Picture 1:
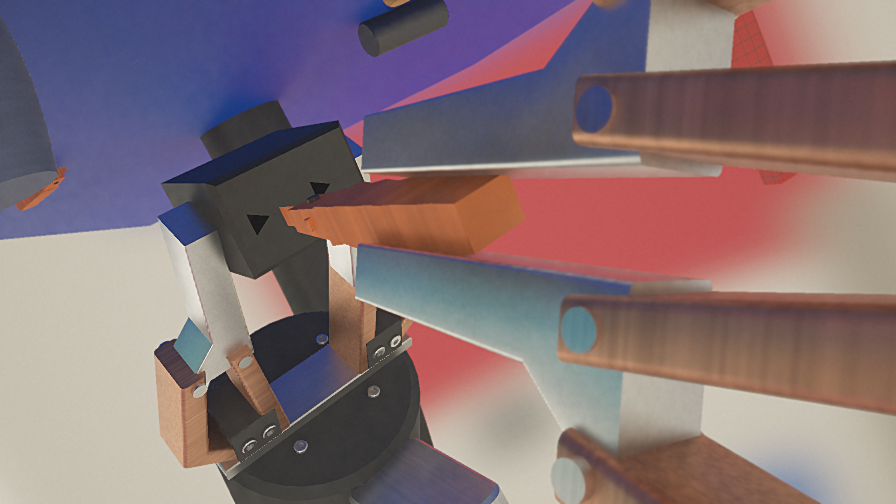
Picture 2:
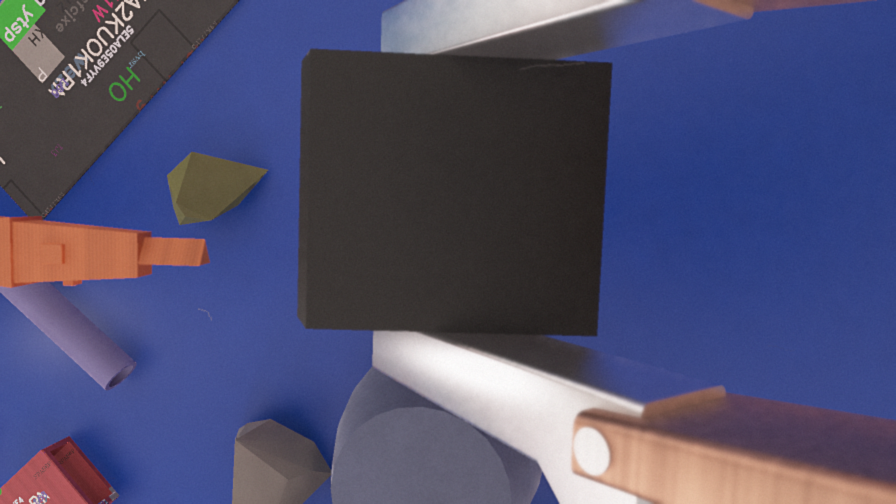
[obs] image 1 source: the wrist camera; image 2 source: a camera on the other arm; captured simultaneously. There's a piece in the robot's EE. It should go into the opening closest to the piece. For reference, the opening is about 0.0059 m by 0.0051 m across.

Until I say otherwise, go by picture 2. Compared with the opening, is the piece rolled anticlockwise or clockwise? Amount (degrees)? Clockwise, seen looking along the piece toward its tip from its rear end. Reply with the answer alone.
0 degrees
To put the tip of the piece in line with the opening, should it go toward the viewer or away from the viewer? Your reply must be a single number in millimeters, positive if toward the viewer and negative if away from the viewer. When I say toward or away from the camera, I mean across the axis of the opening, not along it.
1.9
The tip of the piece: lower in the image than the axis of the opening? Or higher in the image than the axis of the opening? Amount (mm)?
Higher, 1.9 mm
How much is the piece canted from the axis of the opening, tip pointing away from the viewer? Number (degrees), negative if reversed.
-3
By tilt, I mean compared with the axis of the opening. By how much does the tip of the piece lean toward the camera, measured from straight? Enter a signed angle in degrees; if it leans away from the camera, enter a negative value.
3°
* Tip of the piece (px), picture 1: (288, 213)
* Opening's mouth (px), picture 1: (257, 222)
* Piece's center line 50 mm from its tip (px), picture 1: (406, 212)
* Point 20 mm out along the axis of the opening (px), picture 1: (291, 226)
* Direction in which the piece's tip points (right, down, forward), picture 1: [-0.58, -0.04, 0.81]
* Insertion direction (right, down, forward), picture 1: [-0.60, -0.08, 0.80]
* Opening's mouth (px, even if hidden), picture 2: (310, 271)
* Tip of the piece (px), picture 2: (205, 256)
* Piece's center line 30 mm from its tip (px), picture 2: (19, 250)
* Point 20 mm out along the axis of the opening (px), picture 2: (183, 267)
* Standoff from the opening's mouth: 17.3 mm
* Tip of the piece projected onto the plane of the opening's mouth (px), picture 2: (312, 259)
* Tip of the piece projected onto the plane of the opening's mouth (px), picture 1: (260, 211)
